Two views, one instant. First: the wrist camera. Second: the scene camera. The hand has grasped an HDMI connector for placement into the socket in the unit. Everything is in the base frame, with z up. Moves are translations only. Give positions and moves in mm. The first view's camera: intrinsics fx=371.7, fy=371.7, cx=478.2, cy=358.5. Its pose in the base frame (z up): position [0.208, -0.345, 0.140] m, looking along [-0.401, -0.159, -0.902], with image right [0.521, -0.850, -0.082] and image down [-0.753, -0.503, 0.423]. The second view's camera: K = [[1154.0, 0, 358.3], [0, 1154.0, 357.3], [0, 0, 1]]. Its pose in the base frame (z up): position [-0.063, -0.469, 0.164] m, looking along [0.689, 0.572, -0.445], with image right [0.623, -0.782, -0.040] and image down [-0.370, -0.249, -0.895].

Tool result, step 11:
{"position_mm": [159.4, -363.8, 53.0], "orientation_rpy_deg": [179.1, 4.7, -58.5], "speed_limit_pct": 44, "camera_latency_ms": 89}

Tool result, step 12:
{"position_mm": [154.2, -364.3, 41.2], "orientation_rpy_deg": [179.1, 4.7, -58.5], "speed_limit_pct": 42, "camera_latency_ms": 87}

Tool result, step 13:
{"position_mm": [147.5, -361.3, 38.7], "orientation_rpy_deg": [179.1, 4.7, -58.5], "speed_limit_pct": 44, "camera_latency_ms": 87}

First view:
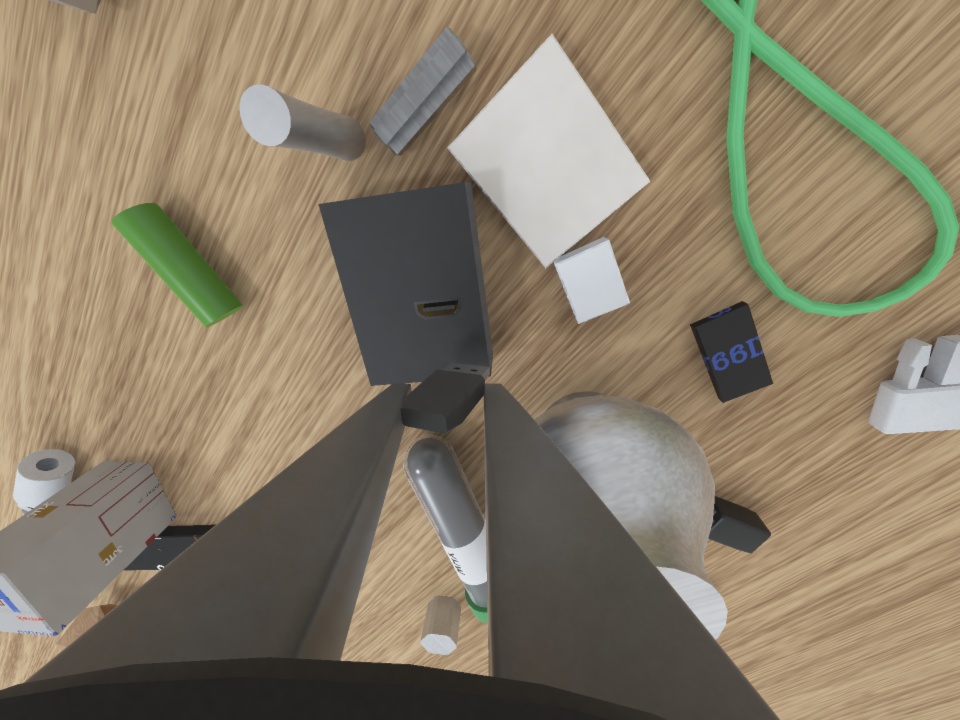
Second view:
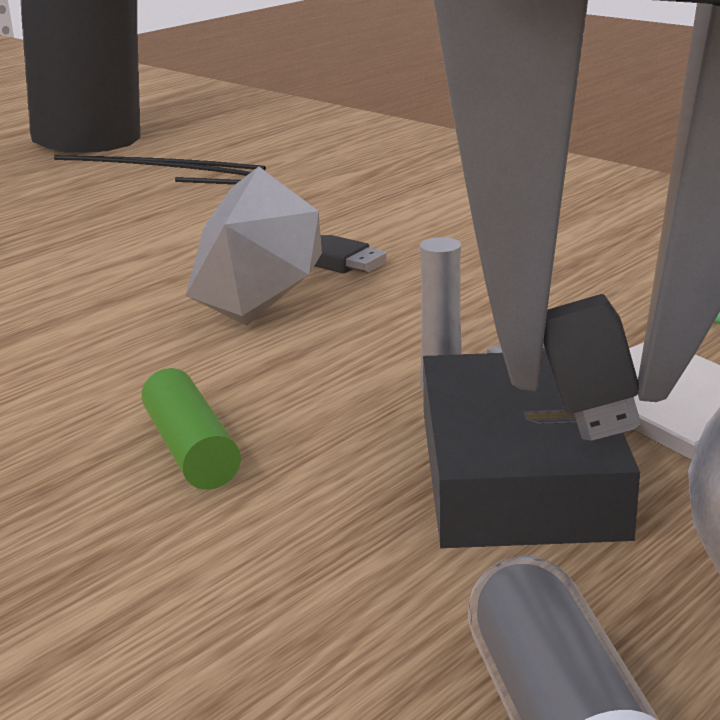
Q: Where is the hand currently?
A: [147.5, -361.3, 38.7]

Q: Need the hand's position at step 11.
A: [159.4, -363.8, 53.0]

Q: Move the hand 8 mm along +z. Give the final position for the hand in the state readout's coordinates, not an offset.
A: [147.5, -361.3, 46.7]

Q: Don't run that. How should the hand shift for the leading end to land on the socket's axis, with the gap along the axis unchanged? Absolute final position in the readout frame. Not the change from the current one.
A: [157.8, -341.2, 38.7]
